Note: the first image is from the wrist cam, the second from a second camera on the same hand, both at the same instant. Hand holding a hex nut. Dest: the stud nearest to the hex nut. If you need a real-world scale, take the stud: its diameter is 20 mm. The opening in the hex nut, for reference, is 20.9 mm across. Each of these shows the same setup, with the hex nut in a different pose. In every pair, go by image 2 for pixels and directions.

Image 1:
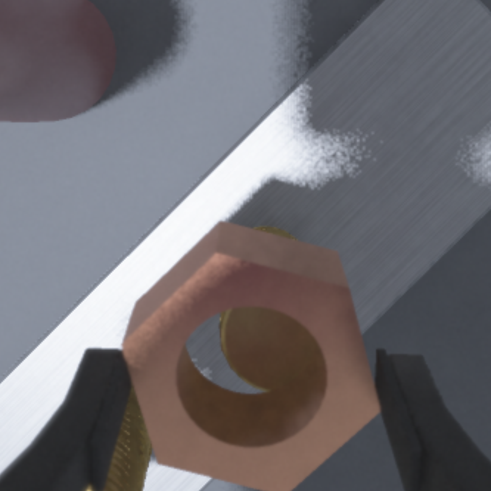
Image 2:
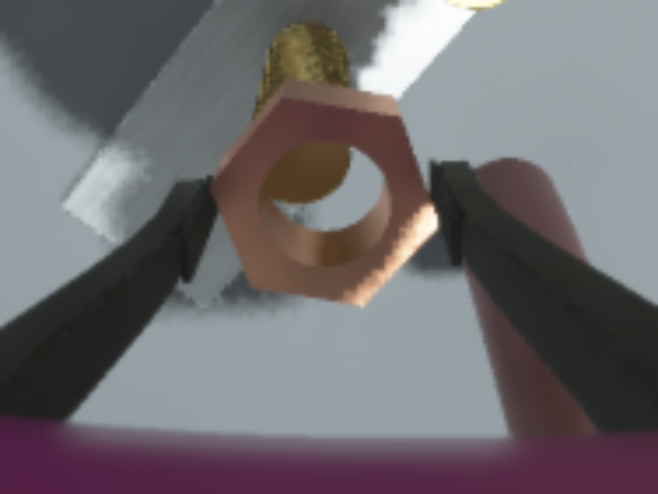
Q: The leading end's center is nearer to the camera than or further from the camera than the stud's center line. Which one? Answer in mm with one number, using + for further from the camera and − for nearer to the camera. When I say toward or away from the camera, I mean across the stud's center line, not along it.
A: 1
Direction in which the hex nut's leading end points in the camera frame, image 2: [0.12, -0.25, 0.96]
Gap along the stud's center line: 4 mm

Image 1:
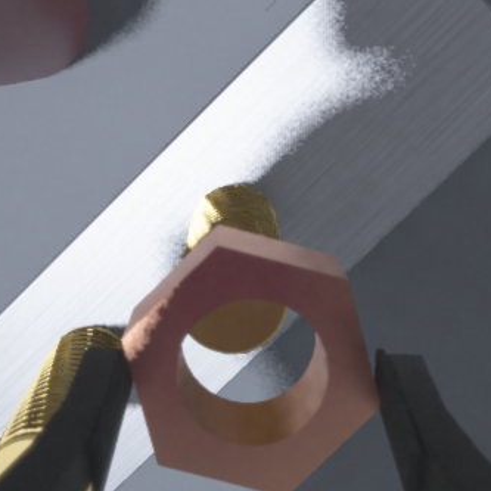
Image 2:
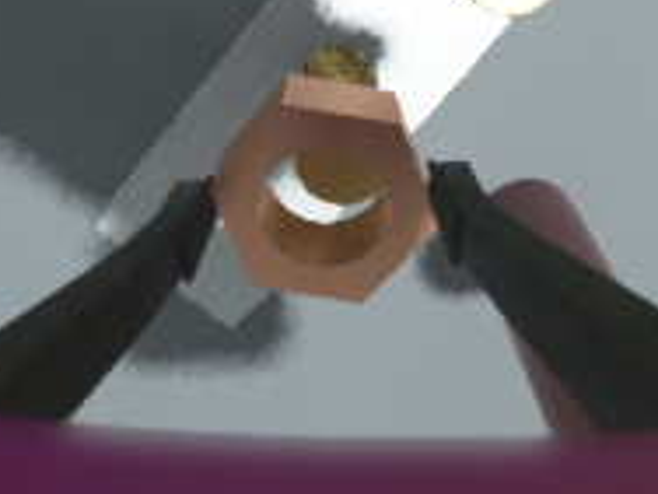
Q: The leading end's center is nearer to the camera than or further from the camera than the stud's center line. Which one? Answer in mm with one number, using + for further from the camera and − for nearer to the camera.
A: -2
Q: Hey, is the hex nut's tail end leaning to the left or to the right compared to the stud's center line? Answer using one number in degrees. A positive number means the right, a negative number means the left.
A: -1
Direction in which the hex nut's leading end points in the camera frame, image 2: [0.13, -0.35, 0.93]
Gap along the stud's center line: 11 mm
